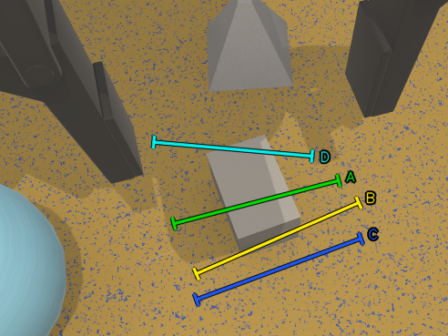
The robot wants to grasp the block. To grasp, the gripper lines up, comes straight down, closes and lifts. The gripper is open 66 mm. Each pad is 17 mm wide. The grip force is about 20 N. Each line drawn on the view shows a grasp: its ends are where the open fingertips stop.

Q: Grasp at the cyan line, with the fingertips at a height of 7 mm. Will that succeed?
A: No
